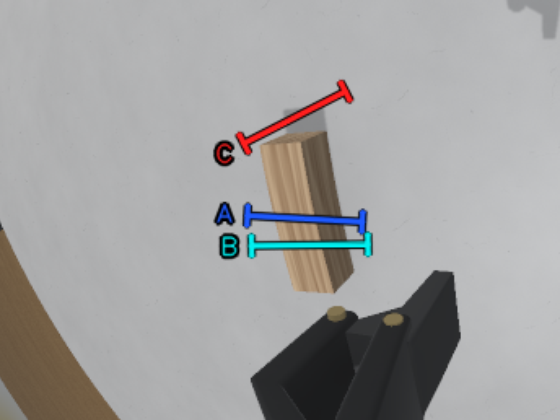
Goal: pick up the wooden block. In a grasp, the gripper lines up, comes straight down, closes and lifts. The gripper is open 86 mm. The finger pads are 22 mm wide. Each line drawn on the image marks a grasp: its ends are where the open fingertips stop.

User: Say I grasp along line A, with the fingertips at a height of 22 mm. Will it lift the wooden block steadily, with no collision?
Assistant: Yes.
